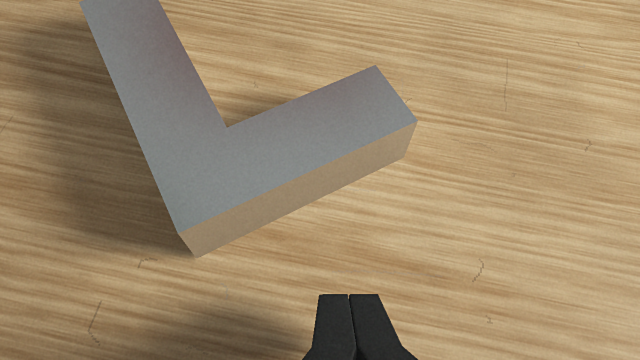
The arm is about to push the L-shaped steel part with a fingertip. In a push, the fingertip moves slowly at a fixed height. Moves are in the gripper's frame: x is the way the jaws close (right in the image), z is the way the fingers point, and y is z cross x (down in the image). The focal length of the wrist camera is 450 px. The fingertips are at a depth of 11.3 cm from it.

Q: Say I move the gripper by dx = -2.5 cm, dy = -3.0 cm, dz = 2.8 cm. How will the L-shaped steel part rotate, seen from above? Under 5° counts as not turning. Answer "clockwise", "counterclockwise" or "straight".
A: straight

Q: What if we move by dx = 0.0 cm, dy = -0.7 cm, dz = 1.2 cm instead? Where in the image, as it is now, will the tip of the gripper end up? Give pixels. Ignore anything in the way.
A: (344, 273)
